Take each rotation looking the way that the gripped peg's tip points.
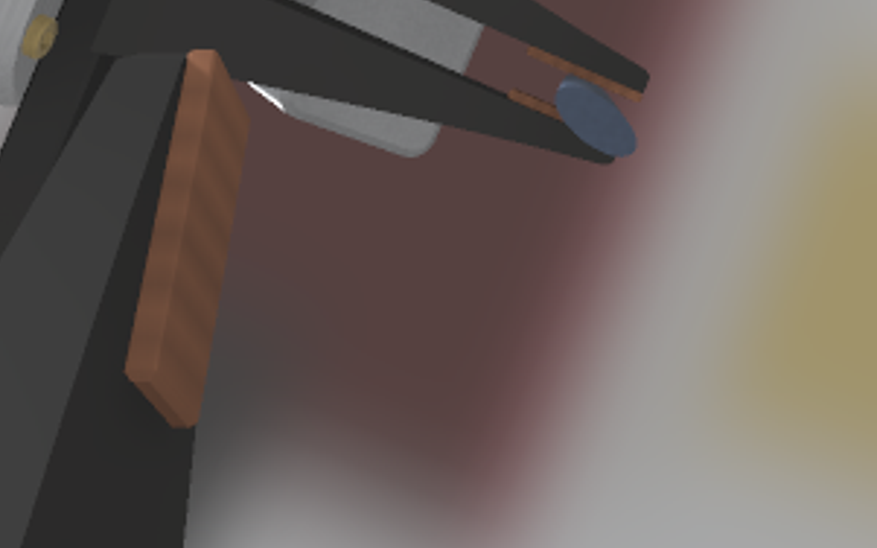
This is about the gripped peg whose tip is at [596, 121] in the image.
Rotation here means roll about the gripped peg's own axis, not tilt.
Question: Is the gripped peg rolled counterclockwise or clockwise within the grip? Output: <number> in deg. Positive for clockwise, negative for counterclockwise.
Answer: -15
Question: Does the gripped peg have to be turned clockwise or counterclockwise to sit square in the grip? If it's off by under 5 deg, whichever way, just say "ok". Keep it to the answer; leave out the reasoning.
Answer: clockwise
